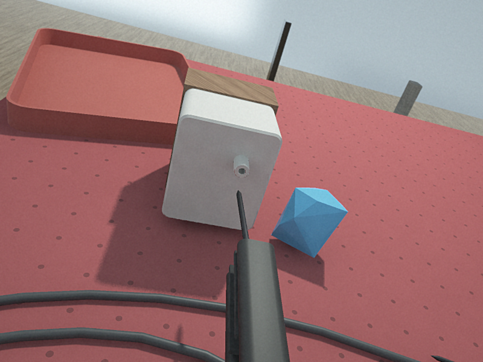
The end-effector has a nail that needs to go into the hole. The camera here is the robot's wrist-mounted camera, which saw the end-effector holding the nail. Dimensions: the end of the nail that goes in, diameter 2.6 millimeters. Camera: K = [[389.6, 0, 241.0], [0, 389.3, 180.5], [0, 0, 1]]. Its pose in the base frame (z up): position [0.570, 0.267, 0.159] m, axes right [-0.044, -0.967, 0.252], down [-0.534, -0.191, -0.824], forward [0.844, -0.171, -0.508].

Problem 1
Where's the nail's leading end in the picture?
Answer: (238, 190)

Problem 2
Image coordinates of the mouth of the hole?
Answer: (241, 171)

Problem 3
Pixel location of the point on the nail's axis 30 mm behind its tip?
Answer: (243, 224)

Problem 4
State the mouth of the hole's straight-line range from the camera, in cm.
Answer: 21.1 cm

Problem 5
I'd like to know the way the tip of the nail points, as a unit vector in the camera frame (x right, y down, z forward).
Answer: [-0.09, -0.47, 0.88]

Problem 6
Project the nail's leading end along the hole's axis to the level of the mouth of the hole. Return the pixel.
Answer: (236, 170)

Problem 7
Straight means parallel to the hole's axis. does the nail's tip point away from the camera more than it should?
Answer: yes

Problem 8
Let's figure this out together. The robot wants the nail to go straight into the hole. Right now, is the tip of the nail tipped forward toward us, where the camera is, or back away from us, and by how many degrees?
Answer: Back away from us, 4 degrees.

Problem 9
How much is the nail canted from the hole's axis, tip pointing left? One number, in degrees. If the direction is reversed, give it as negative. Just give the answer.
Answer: 3

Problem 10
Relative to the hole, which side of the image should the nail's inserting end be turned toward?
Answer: Right

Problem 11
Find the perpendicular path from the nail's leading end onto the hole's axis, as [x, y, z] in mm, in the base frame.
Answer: [0.0, -2.7, 0.3]

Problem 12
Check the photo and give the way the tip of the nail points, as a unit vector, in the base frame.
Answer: [1.00, 0.02, -0.08]

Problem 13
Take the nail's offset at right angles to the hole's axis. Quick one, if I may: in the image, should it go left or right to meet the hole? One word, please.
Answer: right

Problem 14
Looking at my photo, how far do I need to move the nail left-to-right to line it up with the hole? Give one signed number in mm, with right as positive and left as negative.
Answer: +3 mm

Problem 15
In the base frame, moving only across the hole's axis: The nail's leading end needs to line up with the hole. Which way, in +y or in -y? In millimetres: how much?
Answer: -y, 3 mm
